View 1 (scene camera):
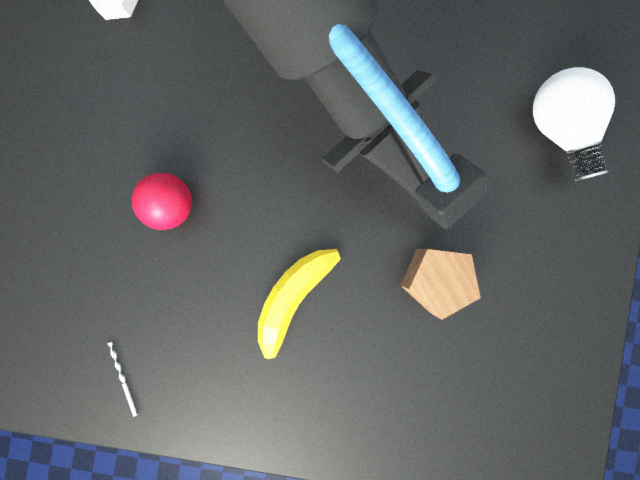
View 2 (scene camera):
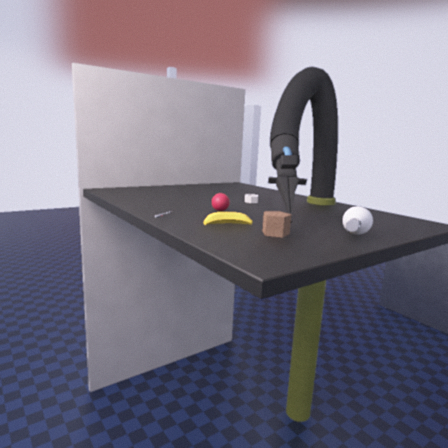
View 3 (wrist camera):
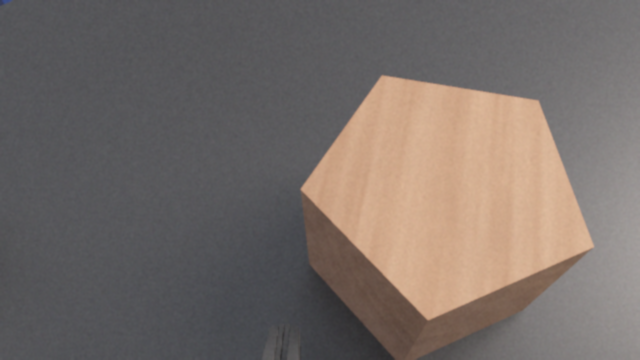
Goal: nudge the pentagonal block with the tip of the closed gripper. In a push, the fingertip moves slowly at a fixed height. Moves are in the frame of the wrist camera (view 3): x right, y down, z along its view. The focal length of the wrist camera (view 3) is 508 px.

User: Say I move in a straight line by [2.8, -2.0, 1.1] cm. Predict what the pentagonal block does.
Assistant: It slides along with almost no turn.
